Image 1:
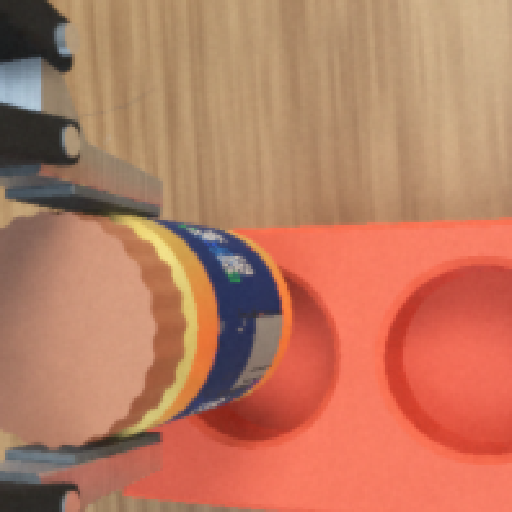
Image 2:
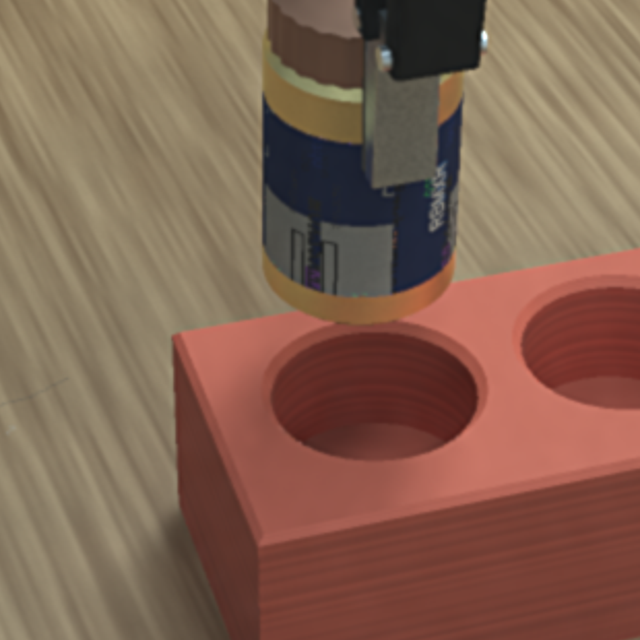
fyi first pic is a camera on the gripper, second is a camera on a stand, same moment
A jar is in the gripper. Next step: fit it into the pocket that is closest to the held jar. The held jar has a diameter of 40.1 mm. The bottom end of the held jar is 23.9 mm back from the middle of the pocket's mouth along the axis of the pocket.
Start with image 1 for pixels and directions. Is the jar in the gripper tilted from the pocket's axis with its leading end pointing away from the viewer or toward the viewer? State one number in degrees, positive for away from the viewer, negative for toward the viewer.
0
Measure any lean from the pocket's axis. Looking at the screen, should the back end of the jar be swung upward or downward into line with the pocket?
upward
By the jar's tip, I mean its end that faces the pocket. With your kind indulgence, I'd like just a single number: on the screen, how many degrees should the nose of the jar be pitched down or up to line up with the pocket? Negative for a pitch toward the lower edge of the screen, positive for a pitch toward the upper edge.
-2°
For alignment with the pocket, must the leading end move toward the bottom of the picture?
yes
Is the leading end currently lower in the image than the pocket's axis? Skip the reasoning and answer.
no
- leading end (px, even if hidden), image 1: [210, 316]
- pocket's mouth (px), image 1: [247, 355]
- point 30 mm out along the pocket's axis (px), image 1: [202, 359]
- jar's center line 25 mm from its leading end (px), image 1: [165, 320]
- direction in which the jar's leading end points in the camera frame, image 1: [0.42, -0.04, 0.91]
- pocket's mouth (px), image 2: [374, 387]
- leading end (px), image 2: [358, 270]
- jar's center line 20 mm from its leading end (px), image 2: [360, 193]
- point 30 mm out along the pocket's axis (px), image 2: [375, 272]
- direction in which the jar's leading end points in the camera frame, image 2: [-0.05, 0.82, 0.56]
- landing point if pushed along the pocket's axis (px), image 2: [358, 361]
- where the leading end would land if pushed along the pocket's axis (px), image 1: [245, 316]
